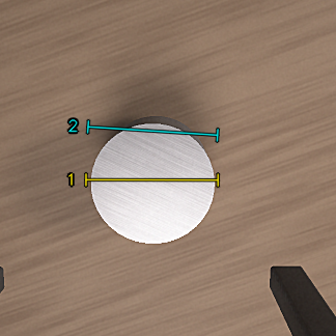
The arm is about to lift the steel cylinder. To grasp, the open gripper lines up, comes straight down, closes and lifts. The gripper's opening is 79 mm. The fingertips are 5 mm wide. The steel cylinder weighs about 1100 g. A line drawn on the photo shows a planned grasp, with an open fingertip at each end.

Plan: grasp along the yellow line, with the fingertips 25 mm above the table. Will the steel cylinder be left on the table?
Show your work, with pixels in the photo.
Open fingertips: [86, 179] and [217, 180]
Way in: clear.
The fingers overlap it by 14 mm from their tips.
Width at the pads: 68 mm
Once gripped, the pads press on it head-on.
Weight: about 1100 g
Center of mass: [154, 175], 2 mm horizontally from the middle of where it's gripped
The pads can hold that.
Answer: No.
